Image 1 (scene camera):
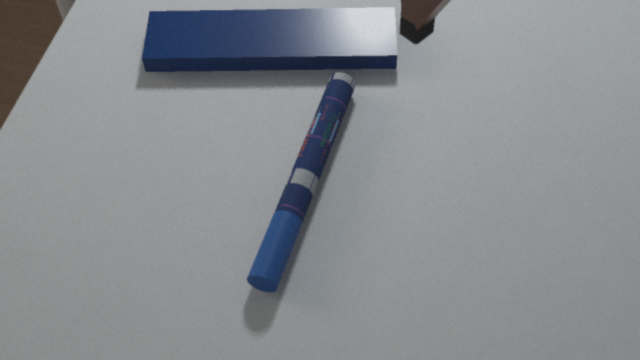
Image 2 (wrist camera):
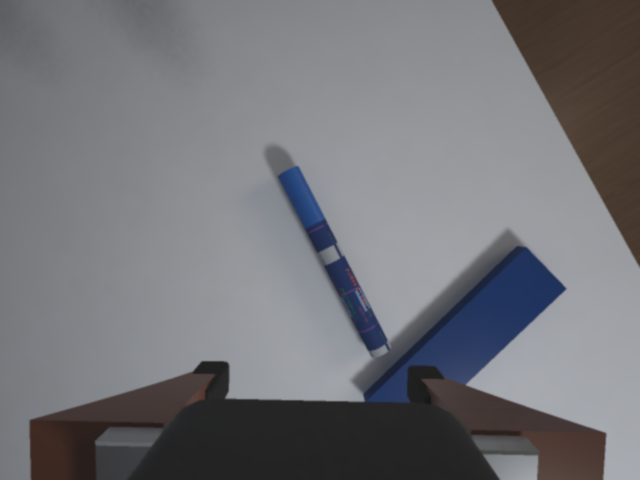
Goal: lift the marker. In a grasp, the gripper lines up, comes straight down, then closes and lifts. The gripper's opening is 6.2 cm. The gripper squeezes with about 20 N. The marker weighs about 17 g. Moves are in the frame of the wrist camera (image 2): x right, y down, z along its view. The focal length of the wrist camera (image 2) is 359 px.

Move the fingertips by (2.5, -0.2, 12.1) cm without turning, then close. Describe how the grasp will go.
It slips out of the fingers as they lift.

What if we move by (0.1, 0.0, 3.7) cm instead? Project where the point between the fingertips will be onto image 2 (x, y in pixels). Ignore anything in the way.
(320, 347)

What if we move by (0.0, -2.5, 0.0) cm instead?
(318, 308)
